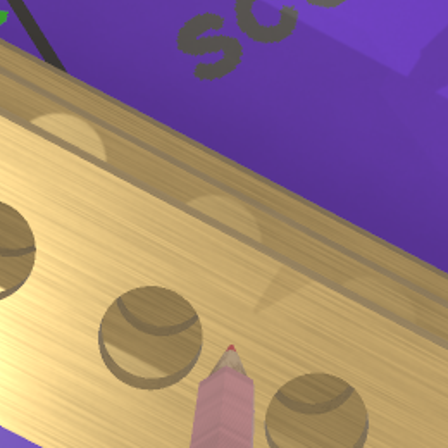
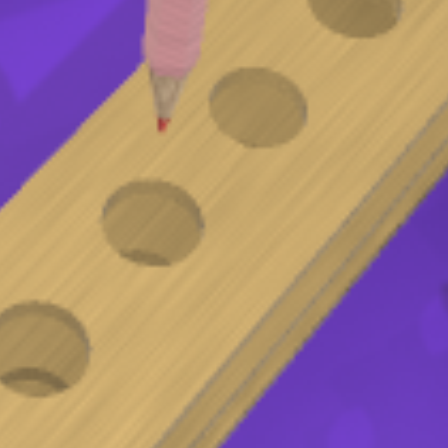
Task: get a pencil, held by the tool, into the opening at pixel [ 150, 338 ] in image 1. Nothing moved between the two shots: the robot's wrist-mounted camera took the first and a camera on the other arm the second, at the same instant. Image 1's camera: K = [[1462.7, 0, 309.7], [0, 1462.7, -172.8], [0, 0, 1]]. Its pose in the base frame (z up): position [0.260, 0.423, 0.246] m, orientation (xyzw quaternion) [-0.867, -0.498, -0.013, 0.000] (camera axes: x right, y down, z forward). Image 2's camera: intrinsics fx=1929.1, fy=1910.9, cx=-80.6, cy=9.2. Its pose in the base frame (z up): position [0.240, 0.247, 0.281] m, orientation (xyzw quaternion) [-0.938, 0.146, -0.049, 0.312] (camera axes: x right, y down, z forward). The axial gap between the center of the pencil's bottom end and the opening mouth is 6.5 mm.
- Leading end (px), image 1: (231, 347)
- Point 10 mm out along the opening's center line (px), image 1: (144, 365)
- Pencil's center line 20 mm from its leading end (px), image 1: (226, 401)
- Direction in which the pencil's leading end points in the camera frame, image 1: [-0.02, 0.02, 1.00]
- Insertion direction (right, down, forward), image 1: [-0.02, -0.01, 1.00]
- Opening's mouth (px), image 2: (152, 222)
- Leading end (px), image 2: (161, 130)
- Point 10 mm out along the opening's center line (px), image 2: (159, 185)
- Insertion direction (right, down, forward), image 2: [0.00, 0.60, 0.80]
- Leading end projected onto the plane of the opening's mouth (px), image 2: (157, 155)
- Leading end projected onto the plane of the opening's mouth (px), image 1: (232, 330)
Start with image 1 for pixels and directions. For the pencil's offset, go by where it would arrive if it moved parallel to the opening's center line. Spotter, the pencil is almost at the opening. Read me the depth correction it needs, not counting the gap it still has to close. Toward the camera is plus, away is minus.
-3 mm
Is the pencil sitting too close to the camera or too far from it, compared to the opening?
Too close
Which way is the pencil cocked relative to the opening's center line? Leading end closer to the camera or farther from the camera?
Farther
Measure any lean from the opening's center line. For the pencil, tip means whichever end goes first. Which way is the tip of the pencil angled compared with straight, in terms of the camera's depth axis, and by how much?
Away from the camera, 2°
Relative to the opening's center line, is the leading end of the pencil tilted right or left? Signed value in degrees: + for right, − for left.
0
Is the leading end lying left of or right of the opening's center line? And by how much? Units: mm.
11 mm right
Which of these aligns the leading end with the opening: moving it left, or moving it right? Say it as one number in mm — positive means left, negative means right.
11
